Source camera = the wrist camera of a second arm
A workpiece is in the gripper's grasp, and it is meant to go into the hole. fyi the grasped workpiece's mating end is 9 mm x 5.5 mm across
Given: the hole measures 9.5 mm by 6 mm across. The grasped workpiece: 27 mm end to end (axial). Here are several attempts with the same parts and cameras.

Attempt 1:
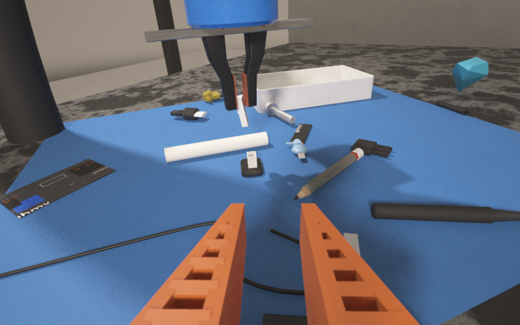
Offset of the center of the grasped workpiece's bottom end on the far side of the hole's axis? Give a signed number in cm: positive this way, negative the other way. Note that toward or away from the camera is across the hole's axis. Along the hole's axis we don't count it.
0.26

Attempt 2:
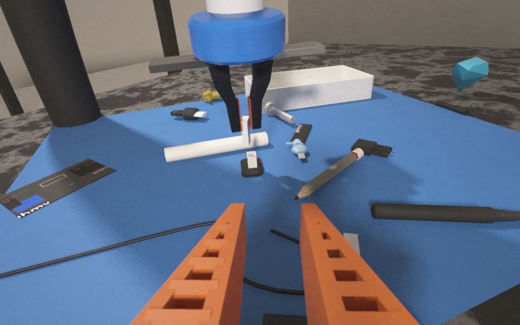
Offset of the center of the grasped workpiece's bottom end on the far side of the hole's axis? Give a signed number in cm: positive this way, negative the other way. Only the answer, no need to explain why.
-0.17
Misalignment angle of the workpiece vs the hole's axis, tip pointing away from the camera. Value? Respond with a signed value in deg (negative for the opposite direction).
7

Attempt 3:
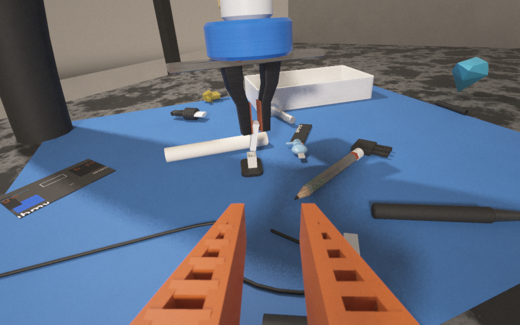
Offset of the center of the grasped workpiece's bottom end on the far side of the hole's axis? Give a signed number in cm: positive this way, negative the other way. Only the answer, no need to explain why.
-0.02
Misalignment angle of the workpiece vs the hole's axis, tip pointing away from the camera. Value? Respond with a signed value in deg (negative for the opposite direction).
0

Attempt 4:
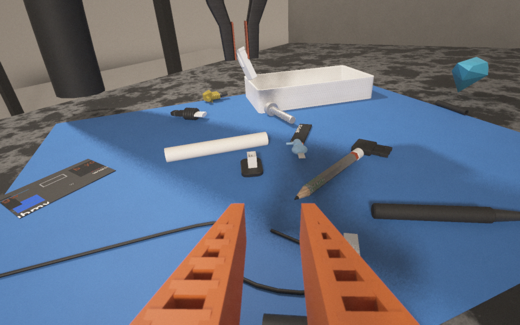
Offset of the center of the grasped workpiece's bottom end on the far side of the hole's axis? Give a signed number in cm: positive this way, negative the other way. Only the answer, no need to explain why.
0.89
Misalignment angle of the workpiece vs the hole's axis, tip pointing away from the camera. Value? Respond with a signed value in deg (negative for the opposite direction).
-6

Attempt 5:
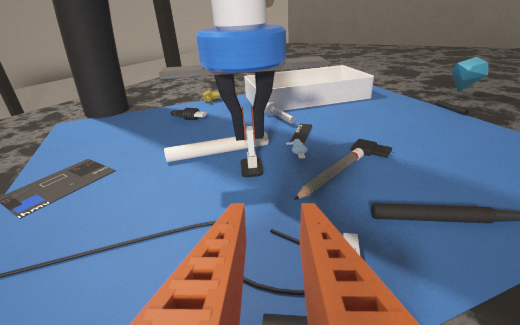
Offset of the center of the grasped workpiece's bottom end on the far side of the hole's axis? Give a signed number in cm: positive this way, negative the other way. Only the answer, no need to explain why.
0.00
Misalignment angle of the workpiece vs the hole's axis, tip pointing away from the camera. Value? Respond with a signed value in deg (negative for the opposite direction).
0

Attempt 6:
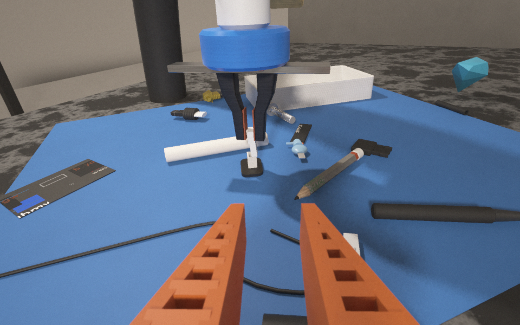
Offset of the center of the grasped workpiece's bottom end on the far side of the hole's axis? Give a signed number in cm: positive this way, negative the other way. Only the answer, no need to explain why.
-0.26
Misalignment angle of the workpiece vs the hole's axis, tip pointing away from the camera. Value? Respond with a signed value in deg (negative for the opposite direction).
3

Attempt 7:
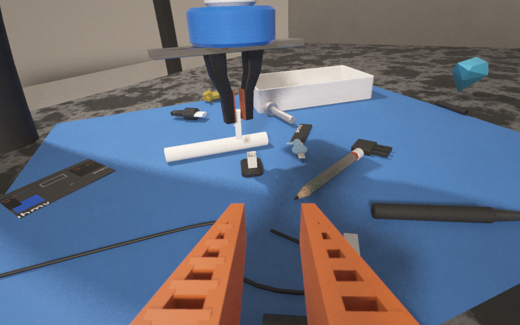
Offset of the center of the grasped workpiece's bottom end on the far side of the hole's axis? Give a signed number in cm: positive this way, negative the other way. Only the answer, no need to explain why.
0.78
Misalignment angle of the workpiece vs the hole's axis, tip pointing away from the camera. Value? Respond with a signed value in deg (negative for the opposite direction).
-2

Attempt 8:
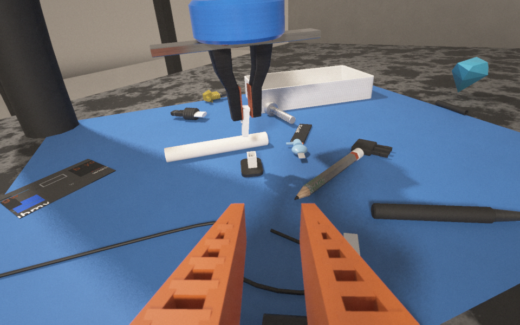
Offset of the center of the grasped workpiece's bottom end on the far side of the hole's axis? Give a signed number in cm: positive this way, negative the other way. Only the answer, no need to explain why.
-0.11
